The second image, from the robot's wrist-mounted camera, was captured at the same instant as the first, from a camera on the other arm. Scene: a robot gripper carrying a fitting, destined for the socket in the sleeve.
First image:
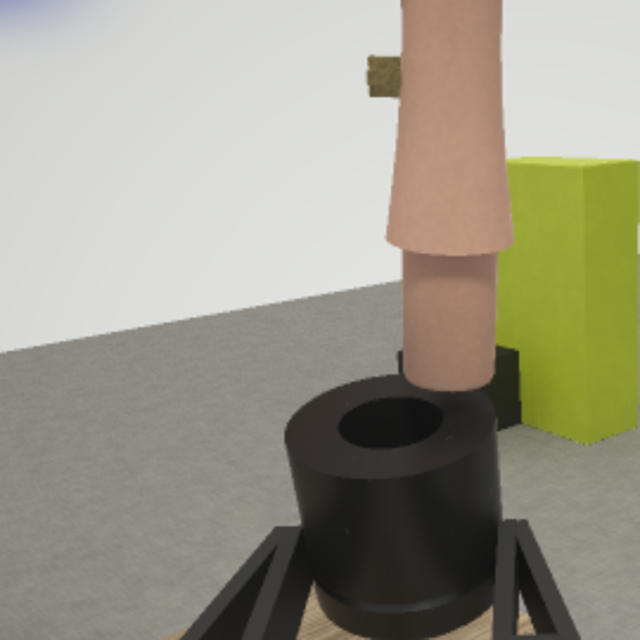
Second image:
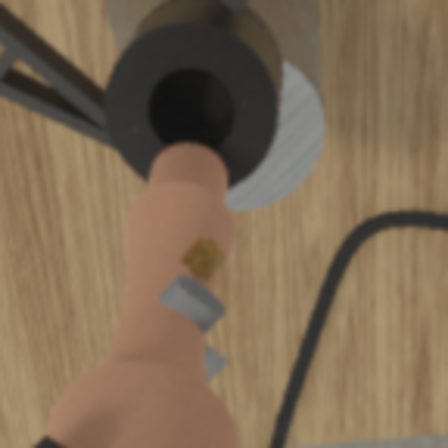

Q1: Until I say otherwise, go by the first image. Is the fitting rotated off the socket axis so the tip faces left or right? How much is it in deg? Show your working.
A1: Tip at (449, 375)
30 mm back along its center line: (451, 104)
If it were straight, that would be at (423, 109)
The difference has a component of 29.2 px right
At about 9.77 px/mm, that's 29.2 / 9.77 = 3.0 mm
Its rear end leans asin(3.0 / 30) = 6° that way, so its tip points left
Answer: left, 6°
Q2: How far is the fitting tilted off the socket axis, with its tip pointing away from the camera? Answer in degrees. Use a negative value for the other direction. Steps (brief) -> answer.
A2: If it were straight, the fitting would be seen about 63° from end-on
It's seen about 68° from end-on
Its rear end leans 68 - 63 = 5° away from the camera, so its tip points toward the camera
Answer: -5
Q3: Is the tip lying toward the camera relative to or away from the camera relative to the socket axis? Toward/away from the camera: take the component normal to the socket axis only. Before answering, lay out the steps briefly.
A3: The first image: tip at (449, 375), socket at (390, 421)
The second image: tip at (189, 178), socket at (191, 111)
Let g be the gap along the axis, d the offset away from the first image's camera, and s the offset to the right in the first image
s ≈ 7.3 mm
In the first image it looks 4.6 mm out along the axis: 0.88 g + 0.48 d - 0.02 s = 4.6
In the second image it looks 2.7 mm across the axis (right is positive): 0.98 d - 0.19 s = 2.7
Solving: g = 3.1 mm, d = 4.2 mm
Answer: away
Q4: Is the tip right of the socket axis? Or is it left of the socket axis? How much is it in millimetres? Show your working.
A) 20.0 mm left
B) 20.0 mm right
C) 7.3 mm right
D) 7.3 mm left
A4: Tip at (449, 375), socket at (390, 421)
Gap along the axis ≈ 3.1 mm
Pushed straight in, it lands at (451, 397)
Its miss has a component of 62.7 px right
Scale that way ≈ 8.56 px/mm
Offset = 62.7 / 8.56 = 7.3 mm
Answer: C
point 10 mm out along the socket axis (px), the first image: (380, 342)
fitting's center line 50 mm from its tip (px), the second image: (153, 378)
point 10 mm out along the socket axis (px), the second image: (184, 132)
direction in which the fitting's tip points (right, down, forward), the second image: [0.02, -0.57, 0.82]
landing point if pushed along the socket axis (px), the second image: (191, 171)
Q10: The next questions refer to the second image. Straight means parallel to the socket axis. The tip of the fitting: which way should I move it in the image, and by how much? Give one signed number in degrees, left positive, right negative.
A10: -3°
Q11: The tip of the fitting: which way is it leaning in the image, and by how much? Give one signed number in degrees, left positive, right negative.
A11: 3°
